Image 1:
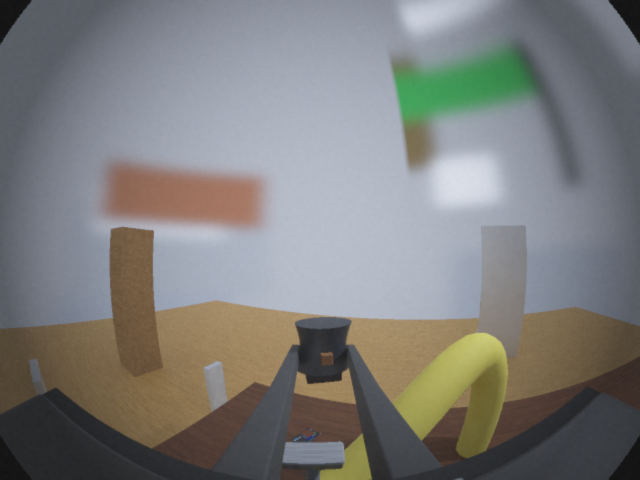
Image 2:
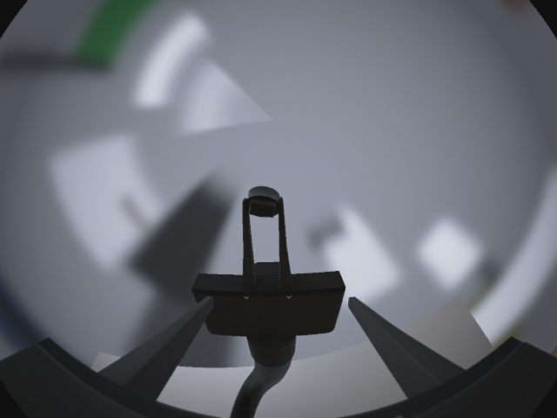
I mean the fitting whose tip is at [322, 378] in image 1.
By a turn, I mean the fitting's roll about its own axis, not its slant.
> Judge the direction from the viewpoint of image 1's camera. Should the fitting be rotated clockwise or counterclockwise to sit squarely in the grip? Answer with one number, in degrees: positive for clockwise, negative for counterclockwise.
10
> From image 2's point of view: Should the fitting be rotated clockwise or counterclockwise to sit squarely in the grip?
counterclockwise
